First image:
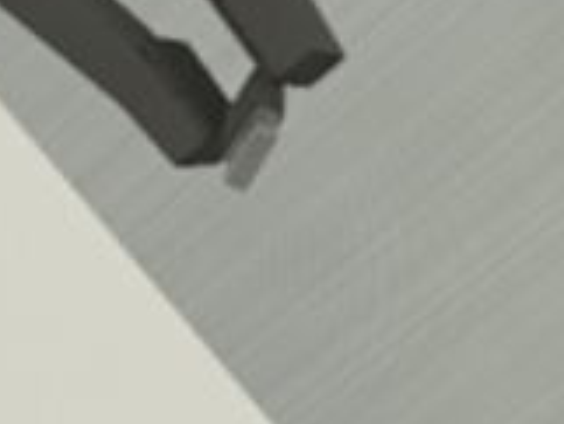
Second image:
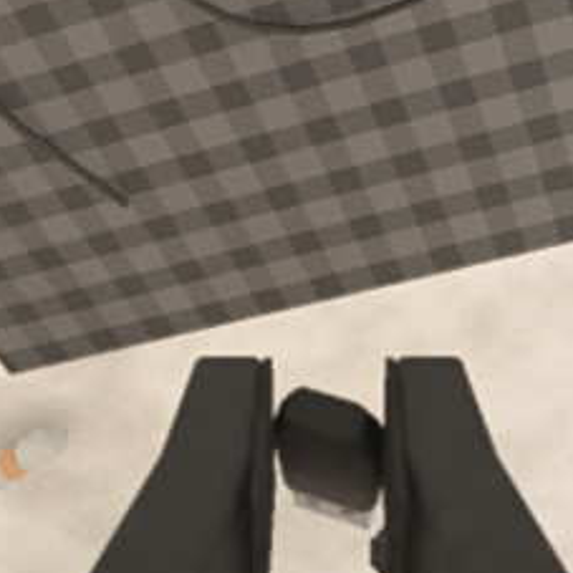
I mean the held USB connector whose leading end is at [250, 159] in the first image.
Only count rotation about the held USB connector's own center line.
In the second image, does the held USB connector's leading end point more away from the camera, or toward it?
away
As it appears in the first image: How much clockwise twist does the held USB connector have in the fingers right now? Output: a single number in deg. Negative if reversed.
-18
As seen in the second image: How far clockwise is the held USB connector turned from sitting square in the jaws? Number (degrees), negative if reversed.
18
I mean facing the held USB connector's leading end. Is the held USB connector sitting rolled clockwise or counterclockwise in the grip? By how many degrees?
counterclockwise, 18 degrees
